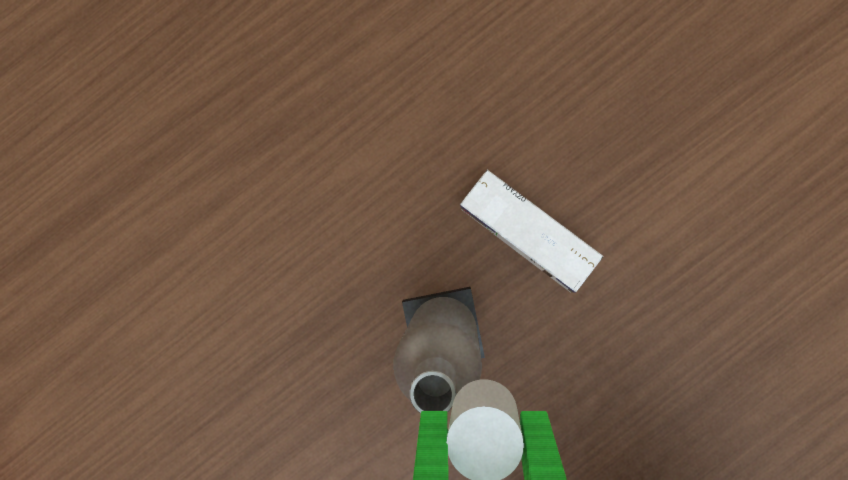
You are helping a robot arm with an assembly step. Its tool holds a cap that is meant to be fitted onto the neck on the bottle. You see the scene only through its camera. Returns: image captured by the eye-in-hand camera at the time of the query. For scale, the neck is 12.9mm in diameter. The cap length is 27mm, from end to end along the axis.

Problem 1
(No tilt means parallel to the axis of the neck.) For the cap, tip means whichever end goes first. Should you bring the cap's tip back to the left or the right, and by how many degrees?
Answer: The left, 2°
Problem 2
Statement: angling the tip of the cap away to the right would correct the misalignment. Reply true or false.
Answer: false
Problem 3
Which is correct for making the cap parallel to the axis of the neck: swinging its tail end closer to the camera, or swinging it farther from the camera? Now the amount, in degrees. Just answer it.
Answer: 0°
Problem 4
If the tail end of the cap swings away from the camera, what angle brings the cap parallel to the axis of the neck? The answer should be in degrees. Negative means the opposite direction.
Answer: 0
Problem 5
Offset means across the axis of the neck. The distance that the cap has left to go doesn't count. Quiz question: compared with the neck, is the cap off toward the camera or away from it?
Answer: Away from it
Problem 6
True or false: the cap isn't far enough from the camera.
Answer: False
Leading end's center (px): (484, 411)
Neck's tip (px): (432, 394)
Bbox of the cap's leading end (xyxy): [452, 379, 517, 443]
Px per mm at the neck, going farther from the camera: 3.6
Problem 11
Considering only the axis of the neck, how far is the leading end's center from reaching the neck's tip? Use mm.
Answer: Can't tell exactly when looking along the axis: roughly 0 to 9 mm. A side view would help.
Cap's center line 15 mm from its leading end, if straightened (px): (486, 428)
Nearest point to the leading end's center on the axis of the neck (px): (432, 395)
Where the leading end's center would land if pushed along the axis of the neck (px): (484, 409)
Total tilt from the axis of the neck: 2°
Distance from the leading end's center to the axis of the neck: 15 mm
